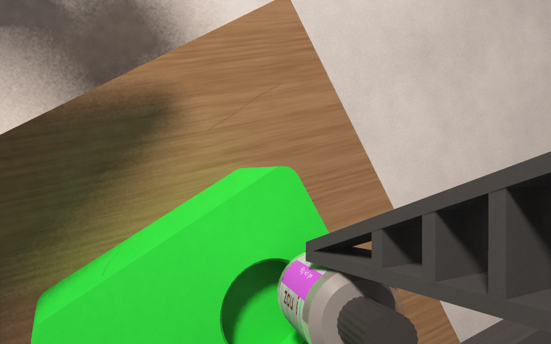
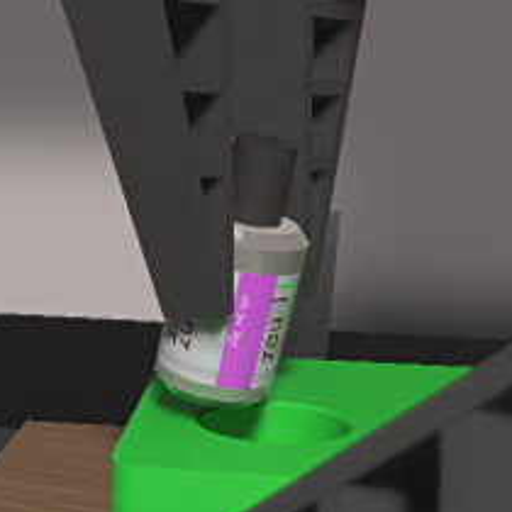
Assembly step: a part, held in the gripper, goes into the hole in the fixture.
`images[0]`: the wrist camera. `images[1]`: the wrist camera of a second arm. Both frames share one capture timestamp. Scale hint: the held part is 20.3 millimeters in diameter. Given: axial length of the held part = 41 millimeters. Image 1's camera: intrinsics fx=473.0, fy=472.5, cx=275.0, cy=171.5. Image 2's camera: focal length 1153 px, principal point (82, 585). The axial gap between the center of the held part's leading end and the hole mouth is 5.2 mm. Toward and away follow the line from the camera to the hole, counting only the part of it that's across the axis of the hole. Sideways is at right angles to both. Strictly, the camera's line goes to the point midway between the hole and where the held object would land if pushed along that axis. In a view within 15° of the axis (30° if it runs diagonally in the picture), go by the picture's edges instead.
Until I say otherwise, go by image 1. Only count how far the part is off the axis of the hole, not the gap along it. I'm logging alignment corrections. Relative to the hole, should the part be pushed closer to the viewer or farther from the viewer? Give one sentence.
It should be pushed closer to the viewer.
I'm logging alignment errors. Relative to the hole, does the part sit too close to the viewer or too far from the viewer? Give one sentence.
It sits too far from the viewer.
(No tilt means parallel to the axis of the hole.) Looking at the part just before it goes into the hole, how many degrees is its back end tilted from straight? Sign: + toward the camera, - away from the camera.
+10.6°
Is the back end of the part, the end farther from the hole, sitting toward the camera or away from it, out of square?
Toward the camera
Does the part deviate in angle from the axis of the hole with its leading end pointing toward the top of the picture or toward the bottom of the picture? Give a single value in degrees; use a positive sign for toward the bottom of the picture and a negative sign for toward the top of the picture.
-5.1
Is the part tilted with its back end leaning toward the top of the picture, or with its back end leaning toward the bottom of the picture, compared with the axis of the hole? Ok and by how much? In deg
Down, 5.1°
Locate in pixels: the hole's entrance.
(272, 312)
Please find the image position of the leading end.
(314, 289)
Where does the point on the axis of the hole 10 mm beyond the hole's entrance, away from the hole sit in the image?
(289, 324)
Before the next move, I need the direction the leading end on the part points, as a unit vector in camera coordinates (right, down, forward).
[-0.23, 0.02, 0.97]
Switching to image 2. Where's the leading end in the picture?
(210, 388)
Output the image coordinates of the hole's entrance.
(273, 420)
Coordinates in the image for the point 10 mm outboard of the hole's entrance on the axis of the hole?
(277, 363)
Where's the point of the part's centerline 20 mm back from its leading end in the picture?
(236, 275)
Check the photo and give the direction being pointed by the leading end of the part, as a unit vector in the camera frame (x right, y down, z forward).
[-0.15, 0.84, 0.52]
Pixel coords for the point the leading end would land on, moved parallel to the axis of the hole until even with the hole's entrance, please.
(208, 417)
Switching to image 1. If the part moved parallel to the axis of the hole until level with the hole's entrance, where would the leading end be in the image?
(304, 284)
